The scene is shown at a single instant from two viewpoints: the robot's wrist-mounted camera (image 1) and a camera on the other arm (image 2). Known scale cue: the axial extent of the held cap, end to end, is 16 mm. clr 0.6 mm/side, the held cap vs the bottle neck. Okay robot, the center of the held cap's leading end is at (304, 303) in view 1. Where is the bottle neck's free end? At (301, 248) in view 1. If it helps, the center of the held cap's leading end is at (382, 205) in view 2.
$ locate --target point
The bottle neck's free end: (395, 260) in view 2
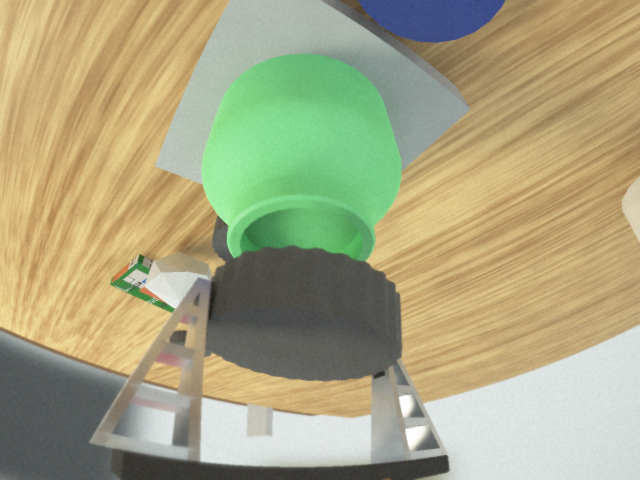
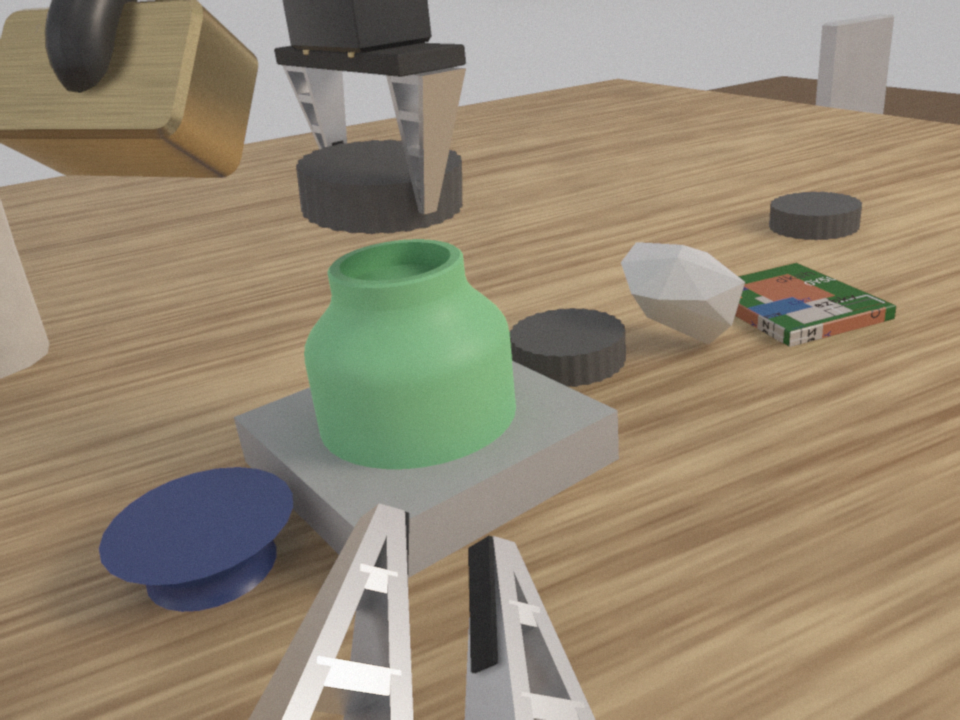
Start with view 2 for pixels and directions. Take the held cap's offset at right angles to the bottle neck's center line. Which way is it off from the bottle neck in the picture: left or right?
Left
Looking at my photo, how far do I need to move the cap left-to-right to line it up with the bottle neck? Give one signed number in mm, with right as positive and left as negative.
+1.5 mm
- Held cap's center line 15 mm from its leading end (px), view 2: (379, 164)
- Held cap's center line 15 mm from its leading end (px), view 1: (299, 349)
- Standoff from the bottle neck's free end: 21.1 mm
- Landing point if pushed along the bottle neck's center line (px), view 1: (304, 246)
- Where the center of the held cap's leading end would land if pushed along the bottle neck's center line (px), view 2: (391, 261)
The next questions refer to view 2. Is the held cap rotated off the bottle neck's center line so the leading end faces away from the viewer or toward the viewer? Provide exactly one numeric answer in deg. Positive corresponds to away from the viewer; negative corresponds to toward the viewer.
+4
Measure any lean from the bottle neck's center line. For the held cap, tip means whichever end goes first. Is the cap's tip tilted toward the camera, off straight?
No.
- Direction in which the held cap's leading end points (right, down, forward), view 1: [0.07, -0.79, 0.61]
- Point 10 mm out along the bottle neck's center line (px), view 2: (391, 234)
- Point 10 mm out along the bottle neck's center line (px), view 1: (301, 274)
